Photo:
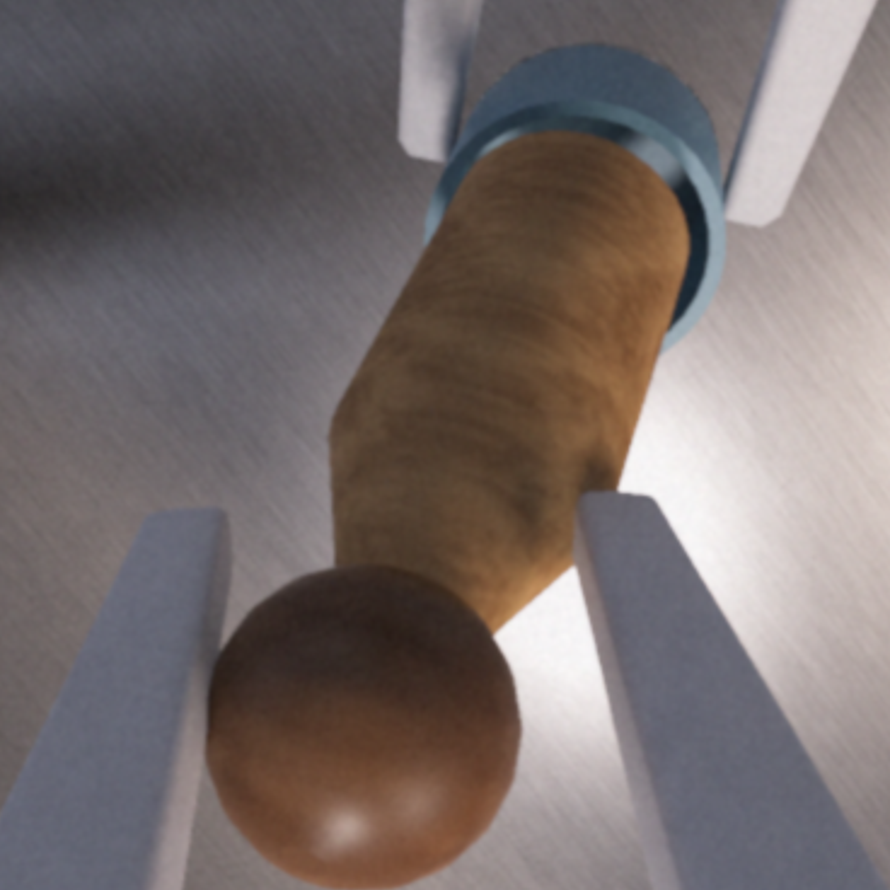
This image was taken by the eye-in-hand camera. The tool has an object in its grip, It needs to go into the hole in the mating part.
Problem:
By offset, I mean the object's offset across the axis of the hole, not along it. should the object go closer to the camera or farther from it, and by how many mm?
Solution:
farther from the camera, 3 mm
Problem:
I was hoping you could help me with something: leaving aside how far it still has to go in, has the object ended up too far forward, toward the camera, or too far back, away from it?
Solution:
forward
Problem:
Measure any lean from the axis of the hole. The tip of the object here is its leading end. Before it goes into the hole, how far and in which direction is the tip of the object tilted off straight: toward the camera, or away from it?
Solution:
12° toward the camera
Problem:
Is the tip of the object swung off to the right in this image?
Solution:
Yes.
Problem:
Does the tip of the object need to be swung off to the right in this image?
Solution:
No.
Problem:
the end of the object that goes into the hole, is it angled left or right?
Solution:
right
